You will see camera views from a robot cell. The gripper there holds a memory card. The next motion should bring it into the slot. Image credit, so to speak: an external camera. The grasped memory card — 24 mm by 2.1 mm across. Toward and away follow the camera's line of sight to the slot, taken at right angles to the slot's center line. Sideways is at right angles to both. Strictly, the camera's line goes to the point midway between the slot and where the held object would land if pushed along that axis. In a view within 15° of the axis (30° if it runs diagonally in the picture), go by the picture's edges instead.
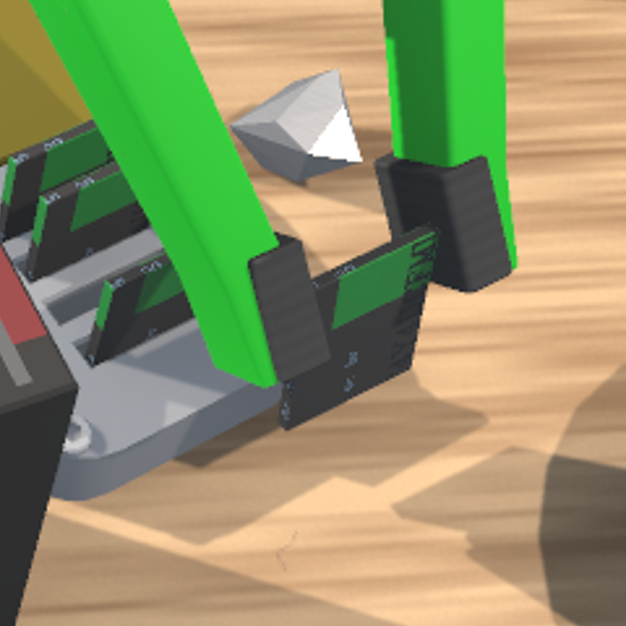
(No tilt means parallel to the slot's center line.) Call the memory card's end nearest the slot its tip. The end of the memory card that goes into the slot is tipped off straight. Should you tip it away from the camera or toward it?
away
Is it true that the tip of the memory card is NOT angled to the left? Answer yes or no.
yes
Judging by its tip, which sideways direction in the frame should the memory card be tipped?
Left
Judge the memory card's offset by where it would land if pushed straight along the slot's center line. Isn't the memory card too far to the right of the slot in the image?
Yes
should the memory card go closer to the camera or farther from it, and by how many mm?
farther from the camera, 5.2 mm
